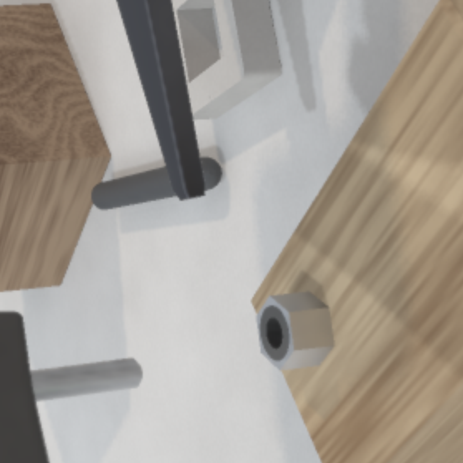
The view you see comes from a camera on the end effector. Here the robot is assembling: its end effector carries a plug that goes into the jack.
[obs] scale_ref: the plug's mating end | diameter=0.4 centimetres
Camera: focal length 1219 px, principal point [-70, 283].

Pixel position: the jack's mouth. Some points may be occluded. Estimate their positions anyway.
[274, 333]
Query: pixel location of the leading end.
[137, 372]
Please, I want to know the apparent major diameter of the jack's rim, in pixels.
32 px
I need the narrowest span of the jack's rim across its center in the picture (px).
16 px
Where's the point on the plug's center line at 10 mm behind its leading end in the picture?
[67, 381]
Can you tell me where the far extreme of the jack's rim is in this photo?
[266, 334]
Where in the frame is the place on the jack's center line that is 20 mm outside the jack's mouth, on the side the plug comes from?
[146, 348]
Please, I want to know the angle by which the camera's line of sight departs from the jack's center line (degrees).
61 deg
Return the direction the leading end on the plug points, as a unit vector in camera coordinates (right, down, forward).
[0.95, -0.10, 0.30]
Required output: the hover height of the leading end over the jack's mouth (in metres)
0.0265 m
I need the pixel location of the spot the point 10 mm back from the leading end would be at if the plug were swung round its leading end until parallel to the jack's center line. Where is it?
[65, 381]
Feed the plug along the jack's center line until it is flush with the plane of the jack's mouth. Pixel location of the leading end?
[318, 349]
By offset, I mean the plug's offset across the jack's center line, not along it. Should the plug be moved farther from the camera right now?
Yes
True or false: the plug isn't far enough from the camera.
True
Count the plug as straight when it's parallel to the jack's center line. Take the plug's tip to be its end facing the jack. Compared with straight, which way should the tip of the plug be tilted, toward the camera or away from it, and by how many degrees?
Toward the camera, 4°
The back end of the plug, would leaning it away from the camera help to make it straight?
Yes
